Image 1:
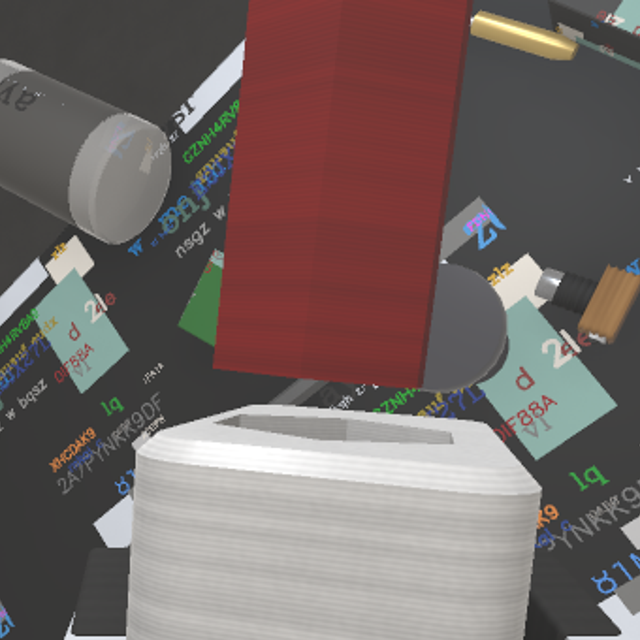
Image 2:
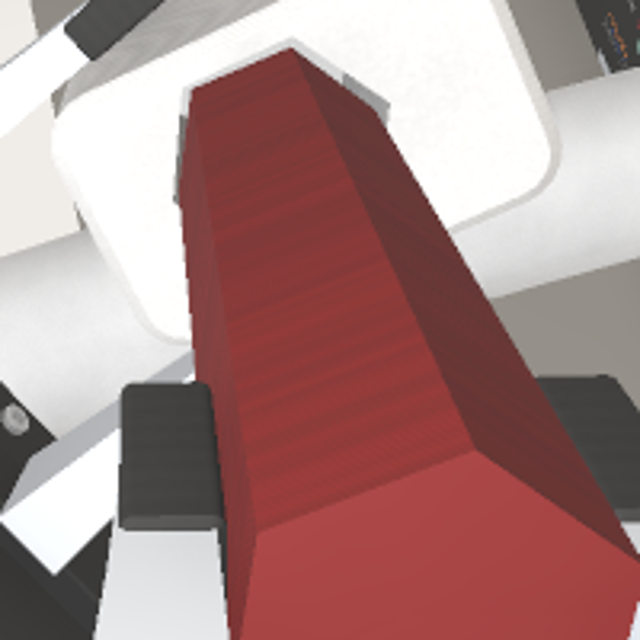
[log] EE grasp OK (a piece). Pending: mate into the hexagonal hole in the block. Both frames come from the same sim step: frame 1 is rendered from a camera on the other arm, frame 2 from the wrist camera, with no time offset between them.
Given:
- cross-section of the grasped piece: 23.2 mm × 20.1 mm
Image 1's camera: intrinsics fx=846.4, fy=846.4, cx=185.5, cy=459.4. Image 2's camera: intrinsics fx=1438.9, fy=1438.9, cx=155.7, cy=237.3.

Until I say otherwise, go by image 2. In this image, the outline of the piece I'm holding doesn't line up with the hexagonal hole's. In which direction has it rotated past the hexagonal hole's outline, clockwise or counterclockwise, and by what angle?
Clockwise, 2°.
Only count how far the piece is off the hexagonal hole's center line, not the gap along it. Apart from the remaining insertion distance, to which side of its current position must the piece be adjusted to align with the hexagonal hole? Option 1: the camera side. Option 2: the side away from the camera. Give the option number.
2
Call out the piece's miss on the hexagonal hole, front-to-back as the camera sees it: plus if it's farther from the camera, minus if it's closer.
-2 mm
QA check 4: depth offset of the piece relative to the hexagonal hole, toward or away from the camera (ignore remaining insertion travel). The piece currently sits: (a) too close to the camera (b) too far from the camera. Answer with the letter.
a
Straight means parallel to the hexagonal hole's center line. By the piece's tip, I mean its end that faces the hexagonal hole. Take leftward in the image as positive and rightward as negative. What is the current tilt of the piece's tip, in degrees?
2°
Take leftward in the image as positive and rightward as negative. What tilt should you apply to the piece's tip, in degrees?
-2°
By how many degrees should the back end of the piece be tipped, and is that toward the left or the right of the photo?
2°, toward the left.
